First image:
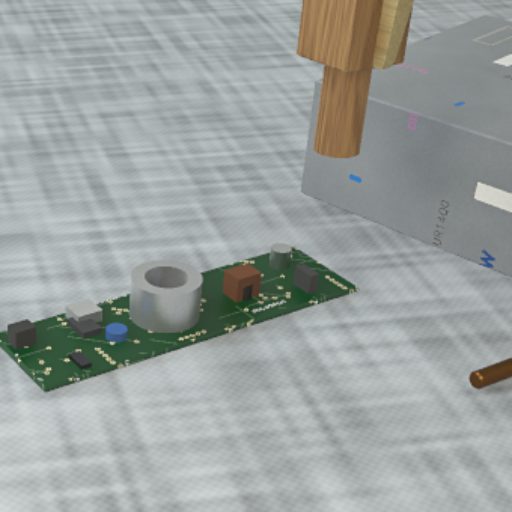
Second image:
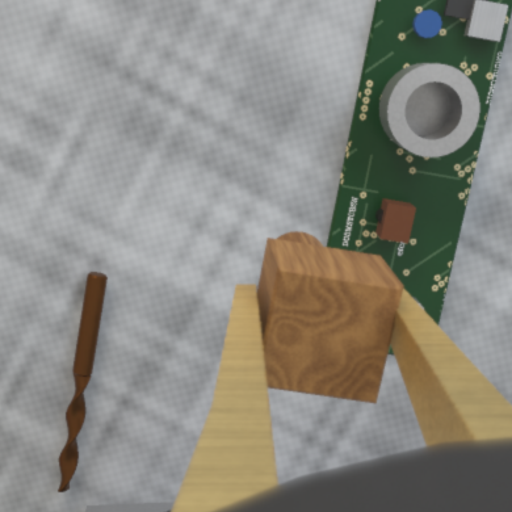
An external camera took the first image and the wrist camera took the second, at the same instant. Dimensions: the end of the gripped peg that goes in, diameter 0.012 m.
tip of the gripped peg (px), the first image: (336, 150)
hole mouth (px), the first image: (166, 277)
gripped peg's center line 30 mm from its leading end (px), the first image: (352, 36)
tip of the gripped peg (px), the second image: (295, 262)
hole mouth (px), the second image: (433, 110)
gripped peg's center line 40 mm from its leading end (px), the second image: (326, 332)
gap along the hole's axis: 44.1 mm
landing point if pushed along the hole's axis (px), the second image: (283, 222)
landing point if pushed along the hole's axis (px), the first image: (314, 294)
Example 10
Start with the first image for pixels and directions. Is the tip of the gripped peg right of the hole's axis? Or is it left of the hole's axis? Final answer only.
right
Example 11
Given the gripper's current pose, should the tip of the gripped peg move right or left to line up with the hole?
left
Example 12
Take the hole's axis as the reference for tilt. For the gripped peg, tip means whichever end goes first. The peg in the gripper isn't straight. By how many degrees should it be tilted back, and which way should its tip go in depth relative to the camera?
4°, tip away from the camera
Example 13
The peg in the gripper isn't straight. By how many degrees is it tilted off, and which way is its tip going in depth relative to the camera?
4°, tip toward the camera
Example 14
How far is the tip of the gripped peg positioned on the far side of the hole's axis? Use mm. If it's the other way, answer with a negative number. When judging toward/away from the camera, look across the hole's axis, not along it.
-1.8
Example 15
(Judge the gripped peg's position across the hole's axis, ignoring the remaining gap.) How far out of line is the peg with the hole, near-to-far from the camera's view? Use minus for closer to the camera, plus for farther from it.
-1.8 mm
